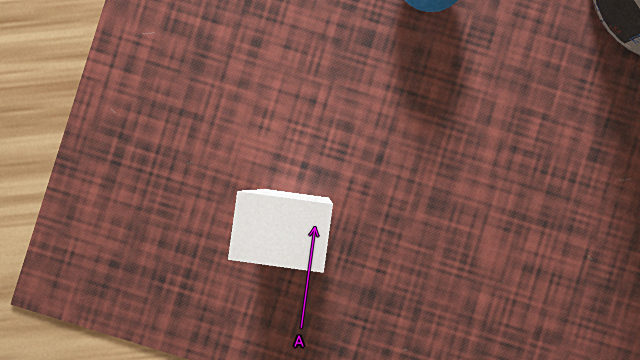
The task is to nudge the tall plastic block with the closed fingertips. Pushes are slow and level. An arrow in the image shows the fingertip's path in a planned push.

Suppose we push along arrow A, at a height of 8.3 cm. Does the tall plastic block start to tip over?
Yes.
